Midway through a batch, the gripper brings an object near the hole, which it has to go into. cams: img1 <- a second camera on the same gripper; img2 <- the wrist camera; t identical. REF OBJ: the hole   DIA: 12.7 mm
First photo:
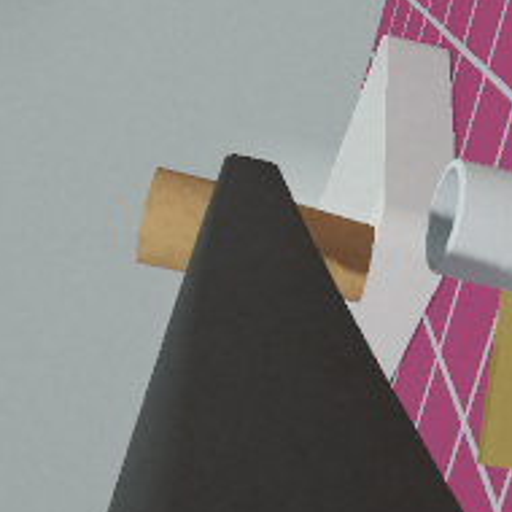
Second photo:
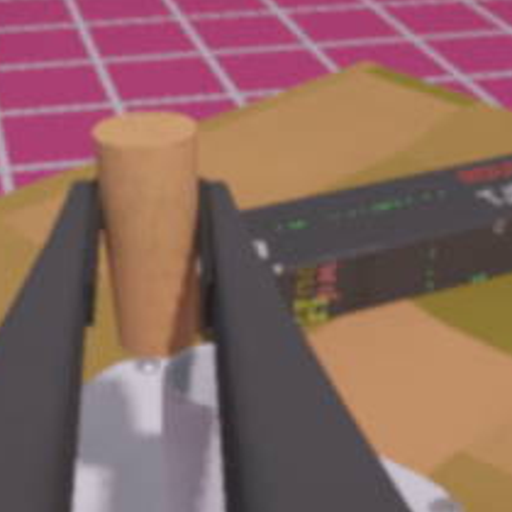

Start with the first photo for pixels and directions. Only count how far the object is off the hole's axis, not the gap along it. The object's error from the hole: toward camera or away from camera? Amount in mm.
Away from camera, 1.7 mm.

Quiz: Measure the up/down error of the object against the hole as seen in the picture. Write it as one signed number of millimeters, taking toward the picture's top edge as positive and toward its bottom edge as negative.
-8.5 mm

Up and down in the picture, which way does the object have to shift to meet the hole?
Up

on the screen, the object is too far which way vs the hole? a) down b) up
a

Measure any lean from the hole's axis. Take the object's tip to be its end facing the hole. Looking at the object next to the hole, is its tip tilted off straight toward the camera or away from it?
Its tip is tilted off toward the camera.
